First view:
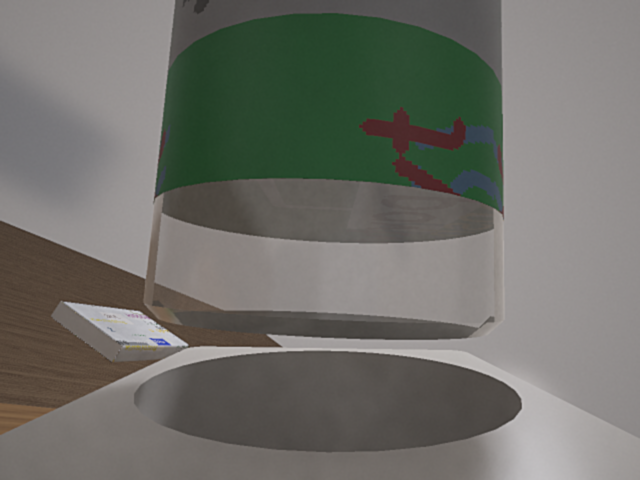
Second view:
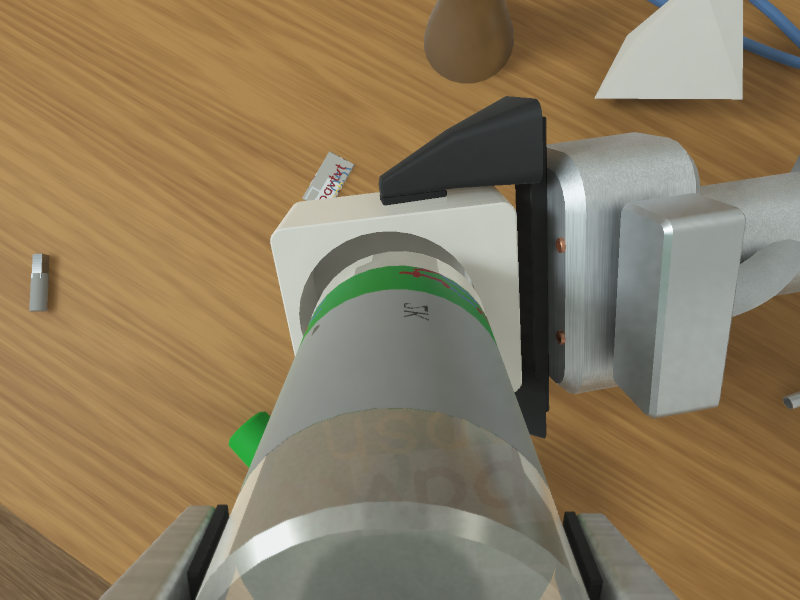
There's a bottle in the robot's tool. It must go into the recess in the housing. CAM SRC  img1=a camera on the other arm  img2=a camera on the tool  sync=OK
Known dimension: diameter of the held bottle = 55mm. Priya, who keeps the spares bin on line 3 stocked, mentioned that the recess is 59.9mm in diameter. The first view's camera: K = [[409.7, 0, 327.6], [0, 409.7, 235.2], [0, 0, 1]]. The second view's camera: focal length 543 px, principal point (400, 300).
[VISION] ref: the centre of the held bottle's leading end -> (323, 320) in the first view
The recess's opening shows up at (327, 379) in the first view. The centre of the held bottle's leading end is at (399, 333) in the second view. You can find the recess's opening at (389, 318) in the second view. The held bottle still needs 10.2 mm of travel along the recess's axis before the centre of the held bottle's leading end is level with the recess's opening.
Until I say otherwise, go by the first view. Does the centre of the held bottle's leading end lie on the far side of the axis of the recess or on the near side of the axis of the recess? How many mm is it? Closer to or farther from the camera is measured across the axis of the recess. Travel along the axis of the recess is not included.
Near side, 3.2 mm
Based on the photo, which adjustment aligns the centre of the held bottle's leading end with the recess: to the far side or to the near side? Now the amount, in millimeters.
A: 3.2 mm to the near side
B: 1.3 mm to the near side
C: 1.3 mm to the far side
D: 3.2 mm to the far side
D
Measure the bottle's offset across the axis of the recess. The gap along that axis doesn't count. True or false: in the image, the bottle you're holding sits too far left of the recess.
True
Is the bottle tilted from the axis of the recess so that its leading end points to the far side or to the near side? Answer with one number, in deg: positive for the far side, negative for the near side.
-1
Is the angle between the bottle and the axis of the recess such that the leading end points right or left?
Left
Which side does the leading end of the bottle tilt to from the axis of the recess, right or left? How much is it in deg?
Left, 2 deg
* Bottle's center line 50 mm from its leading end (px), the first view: (336, 40)
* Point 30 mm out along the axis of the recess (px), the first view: (330, 205)
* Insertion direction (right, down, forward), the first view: [-0.01, 0.99, -0.11]
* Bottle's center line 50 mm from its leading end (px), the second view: (397, 423)
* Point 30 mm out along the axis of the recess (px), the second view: (389, 362)
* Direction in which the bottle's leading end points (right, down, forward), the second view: [0.01, -0.36, 0.93]
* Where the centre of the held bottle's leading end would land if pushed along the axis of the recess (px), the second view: (399, 319)
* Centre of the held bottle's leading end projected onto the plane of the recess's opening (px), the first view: (322, 384)
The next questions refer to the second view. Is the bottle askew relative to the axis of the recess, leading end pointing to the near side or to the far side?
Far side
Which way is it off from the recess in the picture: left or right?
Right
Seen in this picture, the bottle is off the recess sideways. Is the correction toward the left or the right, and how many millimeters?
Toward the left, 3.3 mm
